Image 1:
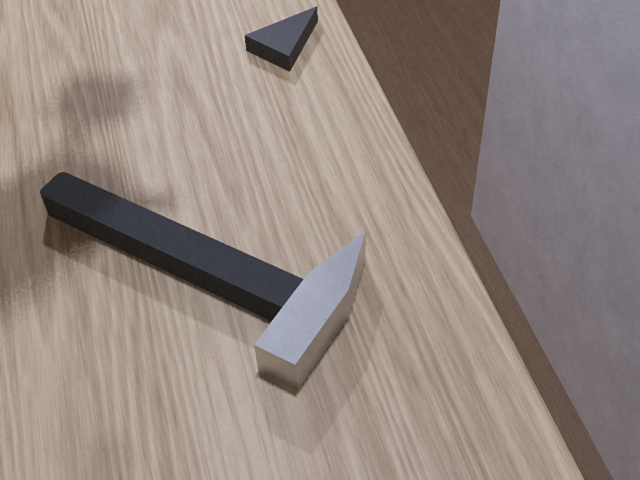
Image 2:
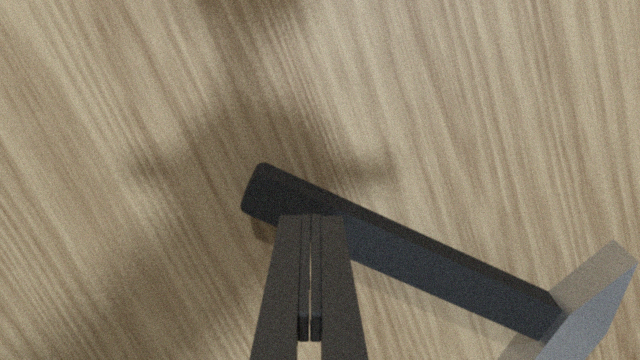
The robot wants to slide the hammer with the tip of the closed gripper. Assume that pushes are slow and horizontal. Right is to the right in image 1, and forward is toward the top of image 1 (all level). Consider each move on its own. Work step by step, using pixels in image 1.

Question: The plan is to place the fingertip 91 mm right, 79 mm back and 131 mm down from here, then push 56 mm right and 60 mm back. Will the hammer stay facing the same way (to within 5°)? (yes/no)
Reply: Center of mass: (297, 307)
Path: (250, 237) to (345, 317)
Looking along the push, its line passes 16 mm left of the center of mass.
Pushing on the left turns it clockwise.
Answer: no

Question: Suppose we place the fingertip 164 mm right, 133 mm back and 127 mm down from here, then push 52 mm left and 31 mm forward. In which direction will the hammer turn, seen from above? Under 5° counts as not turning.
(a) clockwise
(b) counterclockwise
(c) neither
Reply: Center of mass: (297, 307)
Path: (377, 302) to (285, 261)
Looking along the push, its line passes 24 mm right of the center of mass.
Pushing on the right turns it counterclockwise.
Answer: b

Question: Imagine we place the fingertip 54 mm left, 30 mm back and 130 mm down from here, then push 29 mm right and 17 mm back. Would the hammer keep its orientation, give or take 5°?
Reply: Center of mass: (297, 307)
Path: (27, 182) to (67, 201)
Looking along the push, its line passes 1 mm left of the center of mass.
That leaves almost no lever to turn it.
Answer: Yes.

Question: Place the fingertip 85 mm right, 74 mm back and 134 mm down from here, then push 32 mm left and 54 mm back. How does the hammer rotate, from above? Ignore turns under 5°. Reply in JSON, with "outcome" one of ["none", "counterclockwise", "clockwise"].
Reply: Center of mass: (297, 307)
Path: (242, 234) to (180, 308)
Looking along the push, its line passes 60 mm right of the center of mass.
Pushing on the right turns it counterclockwise.
Answer: {"outcome": "counterclockwise"}

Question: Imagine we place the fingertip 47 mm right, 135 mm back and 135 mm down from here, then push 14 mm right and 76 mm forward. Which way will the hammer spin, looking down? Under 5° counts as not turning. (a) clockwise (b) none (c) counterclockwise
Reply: Center of mass: (297, 307)
Path: (169, 319) to (204, 218)
Looking along the push, its line passes 71 mm left of the center of mass.
Pushing on the left turns it clockwise.
Answer: a
